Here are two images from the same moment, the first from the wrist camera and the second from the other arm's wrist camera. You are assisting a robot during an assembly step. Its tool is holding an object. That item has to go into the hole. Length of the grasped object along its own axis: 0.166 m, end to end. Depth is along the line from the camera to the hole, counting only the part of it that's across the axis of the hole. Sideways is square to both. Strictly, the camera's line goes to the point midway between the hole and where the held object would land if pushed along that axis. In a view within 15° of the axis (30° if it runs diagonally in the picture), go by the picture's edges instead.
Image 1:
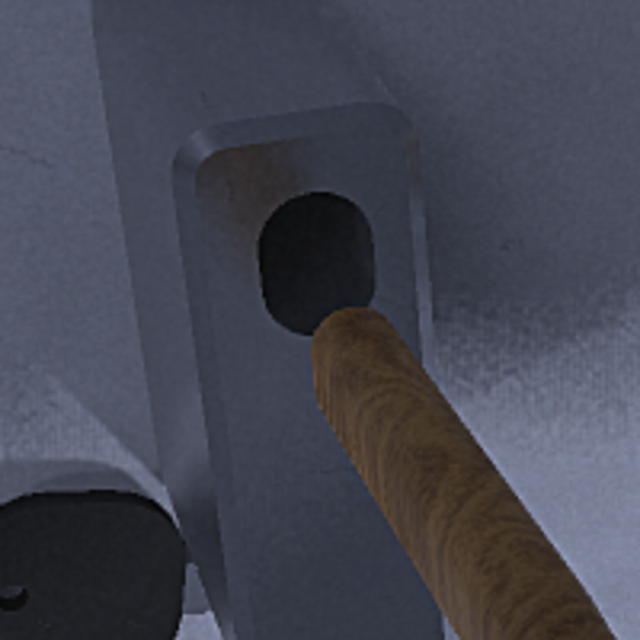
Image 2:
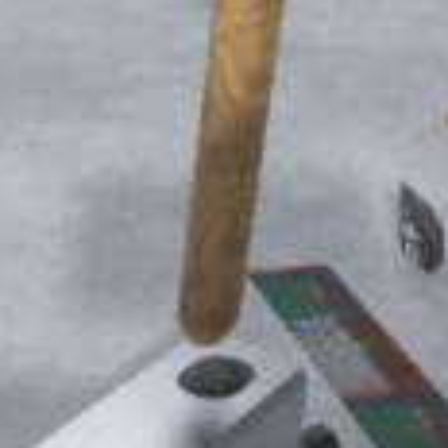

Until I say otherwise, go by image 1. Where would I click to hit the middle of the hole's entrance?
[317, 265]

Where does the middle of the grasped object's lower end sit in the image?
[346, 352]

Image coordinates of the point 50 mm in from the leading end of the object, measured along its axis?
[494, 575]

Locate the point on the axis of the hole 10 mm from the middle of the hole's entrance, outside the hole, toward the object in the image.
[342, 306]

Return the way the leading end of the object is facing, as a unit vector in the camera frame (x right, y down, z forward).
[-0.37, -0.41, 0.83]

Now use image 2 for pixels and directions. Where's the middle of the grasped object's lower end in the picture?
[205, 338]

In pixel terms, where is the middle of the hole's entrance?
[216, 376]

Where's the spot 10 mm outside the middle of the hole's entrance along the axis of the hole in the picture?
[221, 326]

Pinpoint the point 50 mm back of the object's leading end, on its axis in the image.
[244, 37]

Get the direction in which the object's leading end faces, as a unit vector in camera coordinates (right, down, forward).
[-0.08, 0.90, 0.43]

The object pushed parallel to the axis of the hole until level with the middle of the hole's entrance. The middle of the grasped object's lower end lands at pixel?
[201, 388]

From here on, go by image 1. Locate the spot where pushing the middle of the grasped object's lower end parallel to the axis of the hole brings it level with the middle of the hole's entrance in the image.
[322, 311]

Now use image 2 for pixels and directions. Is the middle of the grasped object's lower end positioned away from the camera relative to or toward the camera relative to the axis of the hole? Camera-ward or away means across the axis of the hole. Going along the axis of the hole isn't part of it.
toward

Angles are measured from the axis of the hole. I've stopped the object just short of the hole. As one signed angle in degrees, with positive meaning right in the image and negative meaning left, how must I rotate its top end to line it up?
-2°

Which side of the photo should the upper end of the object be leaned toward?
The left.

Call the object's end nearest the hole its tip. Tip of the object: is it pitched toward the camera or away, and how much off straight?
Toward, 4°

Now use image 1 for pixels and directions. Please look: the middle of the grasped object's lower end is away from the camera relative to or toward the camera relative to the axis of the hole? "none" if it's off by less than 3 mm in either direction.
away

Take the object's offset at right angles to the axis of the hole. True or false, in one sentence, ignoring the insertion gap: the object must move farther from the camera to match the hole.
False, it must not move farther from the camera.

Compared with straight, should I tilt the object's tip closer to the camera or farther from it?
Closer to the camera.

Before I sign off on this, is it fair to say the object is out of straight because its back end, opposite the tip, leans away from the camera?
No
